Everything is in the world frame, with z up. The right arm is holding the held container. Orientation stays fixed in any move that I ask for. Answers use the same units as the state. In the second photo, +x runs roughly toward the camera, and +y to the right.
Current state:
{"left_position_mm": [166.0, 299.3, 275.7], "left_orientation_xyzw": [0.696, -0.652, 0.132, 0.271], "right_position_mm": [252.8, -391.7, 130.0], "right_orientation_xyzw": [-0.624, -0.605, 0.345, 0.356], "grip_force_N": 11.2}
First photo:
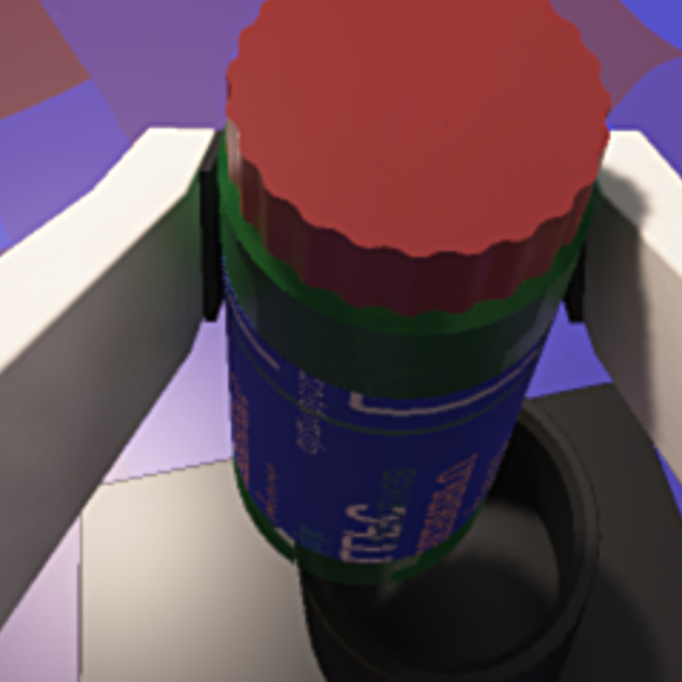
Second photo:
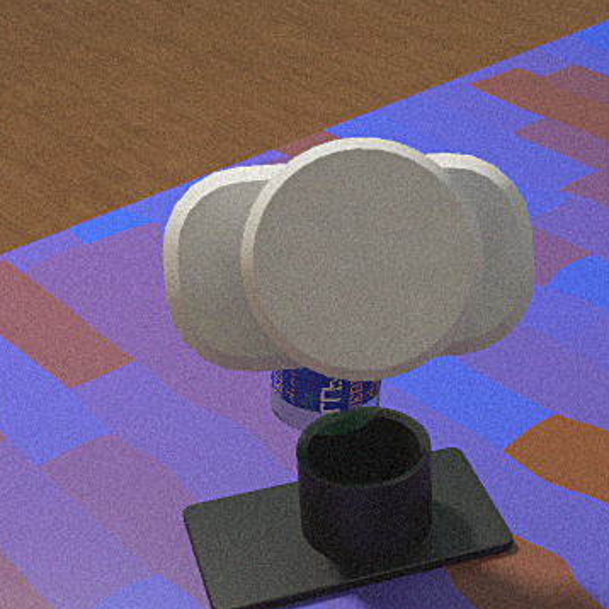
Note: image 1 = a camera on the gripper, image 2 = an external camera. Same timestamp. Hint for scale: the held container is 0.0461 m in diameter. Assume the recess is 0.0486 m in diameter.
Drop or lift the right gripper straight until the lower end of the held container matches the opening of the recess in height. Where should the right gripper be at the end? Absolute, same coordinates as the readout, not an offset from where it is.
[252.8, -391.7, 109.4]
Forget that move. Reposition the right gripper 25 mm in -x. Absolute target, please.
[227.8, -391.7, 130.0]
